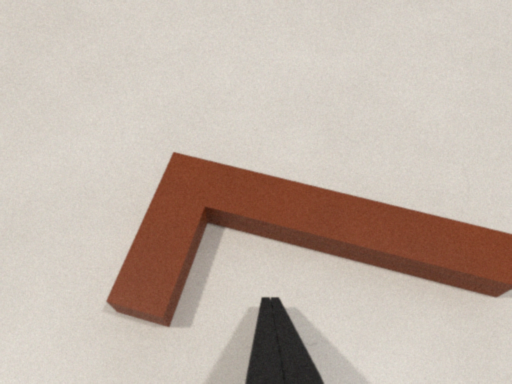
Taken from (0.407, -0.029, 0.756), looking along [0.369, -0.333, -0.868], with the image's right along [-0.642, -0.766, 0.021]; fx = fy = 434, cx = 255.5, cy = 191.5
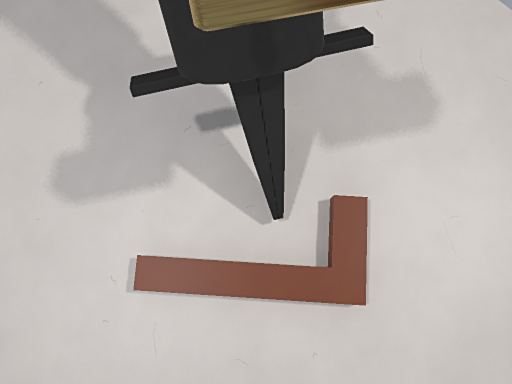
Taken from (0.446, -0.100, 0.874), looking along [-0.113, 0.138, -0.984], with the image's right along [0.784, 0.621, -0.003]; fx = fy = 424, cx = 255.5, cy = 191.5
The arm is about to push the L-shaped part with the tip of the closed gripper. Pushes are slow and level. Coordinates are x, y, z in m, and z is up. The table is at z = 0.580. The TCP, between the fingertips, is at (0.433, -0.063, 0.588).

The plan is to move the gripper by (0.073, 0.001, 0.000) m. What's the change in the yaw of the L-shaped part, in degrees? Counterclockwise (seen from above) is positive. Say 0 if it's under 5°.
-14

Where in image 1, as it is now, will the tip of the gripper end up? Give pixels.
(159, 189)
